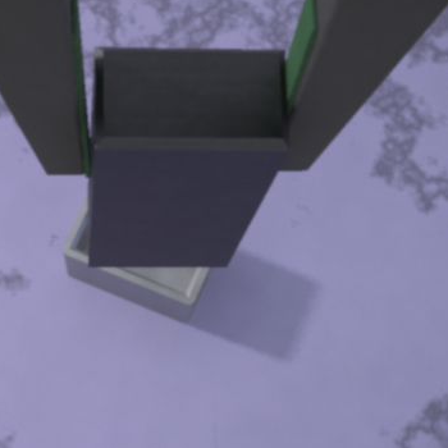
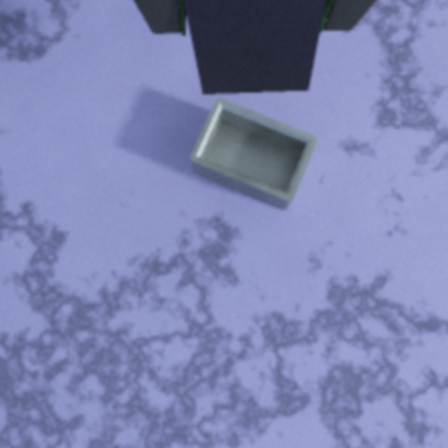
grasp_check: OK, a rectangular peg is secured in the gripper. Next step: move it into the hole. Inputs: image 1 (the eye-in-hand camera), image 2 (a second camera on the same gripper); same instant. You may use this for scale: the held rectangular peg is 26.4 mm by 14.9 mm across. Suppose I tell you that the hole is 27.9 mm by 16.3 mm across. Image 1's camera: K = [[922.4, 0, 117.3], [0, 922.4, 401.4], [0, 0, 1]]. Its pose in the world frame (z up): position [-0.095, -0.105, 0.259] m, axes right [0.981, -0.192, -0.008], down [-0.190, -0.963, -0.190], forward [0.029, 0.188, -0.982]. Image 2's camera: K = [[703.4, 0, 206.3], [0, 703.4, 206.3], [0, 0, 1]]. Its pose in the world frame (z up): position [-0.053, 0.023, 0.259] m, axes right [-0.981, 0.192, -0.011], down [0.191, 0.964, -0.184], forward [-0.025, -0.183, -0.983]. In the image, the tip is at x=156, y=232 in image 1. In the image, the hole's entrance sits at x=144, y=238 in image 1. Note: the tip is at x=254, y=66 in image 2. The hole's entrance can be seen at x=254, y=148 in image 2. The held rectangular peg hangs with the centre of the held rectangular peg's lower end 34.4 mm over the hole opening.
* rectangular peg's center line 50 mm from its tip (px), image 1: x=189, y=108
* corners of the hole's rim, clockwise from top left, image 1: x=103, y=185, x=213, y=230, x=186, y=292, x=74, y=246
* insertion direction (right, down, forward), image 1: [0.01, 0.19, 0.98]
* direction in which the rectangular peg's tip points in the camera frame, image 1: [-0.05, 0.16, 0.99]
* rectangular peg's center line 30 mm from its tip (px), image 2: x=254, y=9
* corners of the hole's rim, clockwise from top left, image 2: x=221, y=107, x=307, y=142, x=287, y=191, x=200, y=155
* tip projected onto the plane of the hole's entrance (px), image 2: x=248, y=110
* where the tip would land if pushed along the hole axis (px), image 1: x=151, y=287
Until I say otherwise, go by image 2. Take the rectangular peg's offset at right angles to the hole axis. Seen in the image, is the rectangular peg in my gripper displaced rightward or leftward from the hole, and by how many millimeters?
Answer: Leftward, 3.7 mm
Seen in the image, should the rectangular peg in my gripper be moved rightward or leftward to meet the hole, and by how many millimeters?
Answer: Rightward, 3.7 mm
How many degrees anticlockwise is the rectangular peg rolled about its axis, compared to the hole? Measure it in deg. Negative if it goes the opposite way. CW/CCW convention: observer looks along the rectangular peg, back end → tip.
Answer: 24
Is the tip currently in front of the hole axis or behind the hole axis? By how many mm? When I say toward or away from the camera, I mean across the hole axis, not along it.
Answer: behind, 11.5 mm
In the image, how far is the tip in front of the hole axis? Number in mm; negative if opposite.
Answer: -11.5
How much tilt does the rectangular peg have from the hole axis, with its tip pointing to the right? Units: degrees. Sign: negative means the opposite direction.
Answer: 4
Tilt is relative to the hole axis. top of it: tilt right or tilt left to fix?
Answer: right
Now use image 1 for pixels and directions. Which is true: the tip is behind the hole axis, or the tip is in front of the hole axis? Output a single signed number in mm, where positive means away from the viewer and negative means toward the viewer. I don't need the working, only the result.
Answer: -11.8
